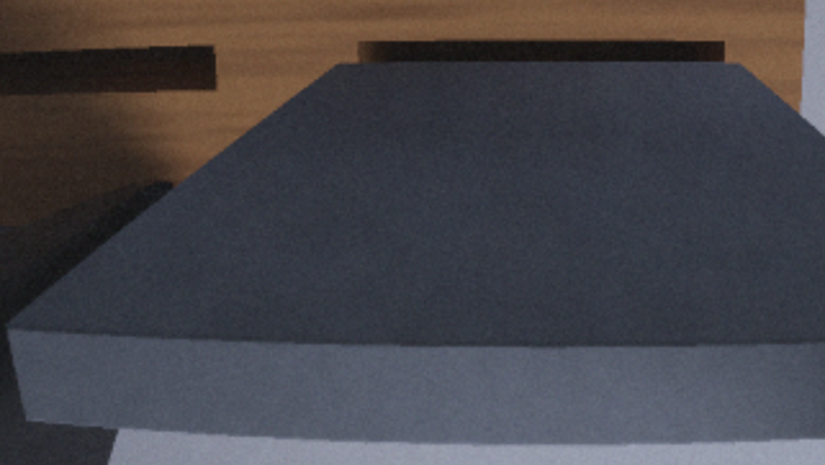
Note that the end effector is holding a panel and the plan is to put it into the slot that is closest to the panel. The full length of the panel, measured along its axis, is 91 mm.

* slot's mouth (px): (540, 63)
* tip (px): (538, 82)
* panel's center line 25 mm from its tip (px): (535, 120)
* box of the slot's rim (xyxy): [357, 41, 724, 88]
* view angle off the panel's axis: 10°
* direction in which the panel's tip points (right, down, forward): [0.00, -0.25, 0.97]

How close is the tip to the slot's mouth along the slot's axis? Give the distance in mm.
Can't tell exactly when looking along the axis: about 4 to 21 mm. A side view would help.
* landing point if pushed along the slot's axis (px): (540, 62)
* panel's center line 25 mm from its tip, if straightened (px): (534, 121)

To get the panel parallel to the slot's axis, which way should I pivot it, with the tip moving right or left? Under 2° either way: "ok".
ok

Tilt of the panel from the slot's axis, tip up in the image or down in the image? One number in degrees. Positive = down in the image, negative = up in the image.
0

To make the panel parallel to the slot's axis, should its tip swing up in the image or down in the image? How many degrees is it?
0°
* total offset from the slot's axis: 0.2 mm
